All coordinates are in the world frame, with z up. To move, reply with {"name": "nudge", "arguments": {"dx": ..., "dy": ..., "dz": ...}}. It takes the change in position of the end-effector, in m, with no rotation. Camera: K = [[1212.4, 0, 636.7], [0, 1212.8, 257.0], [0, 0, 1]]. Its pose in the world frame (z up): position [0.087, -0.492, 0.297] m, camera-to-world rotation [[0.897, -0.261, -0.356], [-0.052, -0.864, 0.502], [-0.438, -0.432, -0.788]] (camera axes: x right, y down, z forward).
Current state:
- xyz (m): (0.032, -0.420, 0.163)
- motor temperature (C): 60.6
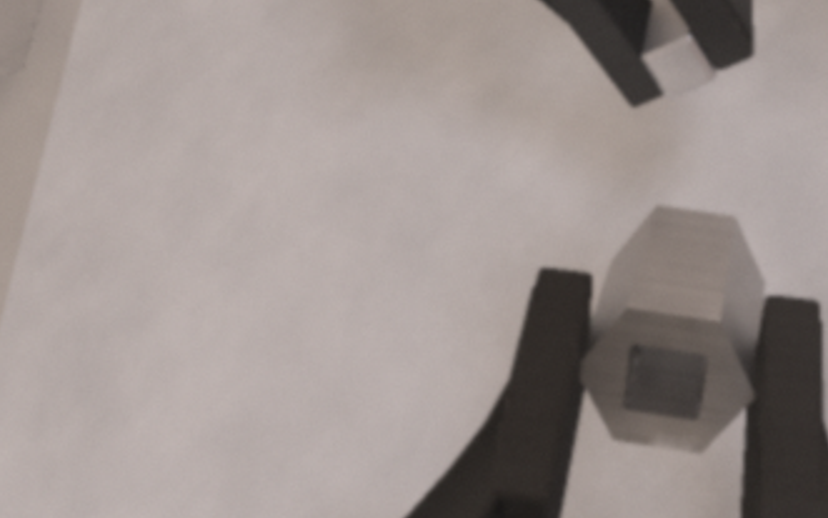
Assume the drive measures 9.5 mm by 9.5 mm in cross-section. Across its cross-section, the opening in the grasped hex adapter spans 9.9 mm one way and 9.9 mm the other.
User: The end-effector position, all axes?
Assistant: (0.032, -0.420, 0.163)

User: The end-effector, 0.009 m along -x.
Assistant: {"name": "nudge", "arguments": {"dx": -0.009, "dy": 0.000, "dz": 0.000}}

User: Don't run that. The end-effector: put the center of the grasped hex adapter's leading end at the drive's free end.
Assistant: {"name": "nudge", "arguments": {"dx": 0.001, "dy": 0.038, "dz": -0.001}}

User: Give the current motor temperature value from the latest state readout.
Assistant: 60.6 C
